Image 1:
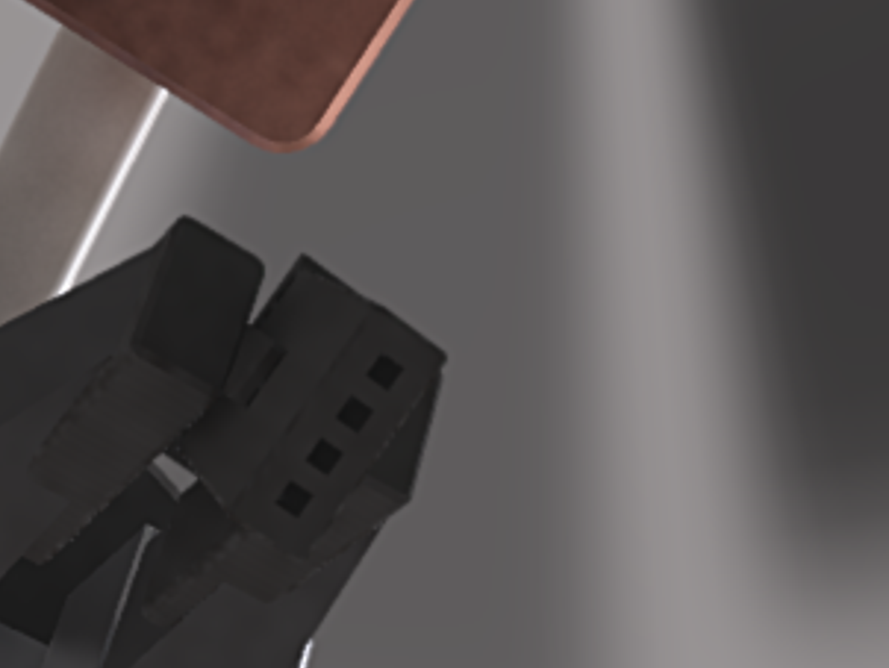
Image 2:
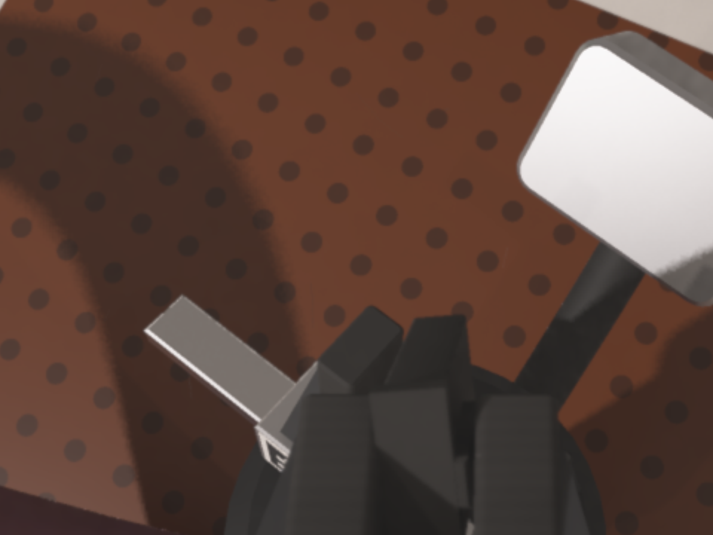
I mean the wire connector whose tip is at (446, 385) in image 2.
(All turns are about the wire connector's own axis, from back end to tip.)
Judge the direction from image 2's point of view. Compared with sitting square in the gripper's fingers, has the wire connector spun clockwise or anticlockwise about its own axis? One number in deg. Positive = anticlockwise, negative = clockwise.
5
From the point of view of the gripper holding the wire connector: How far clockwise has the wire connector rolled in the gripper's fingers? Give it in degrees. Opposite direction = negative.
-5
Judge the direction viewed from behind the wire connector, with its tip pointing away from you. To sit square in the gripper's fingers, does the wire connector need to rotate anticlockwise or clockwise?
Clockwise
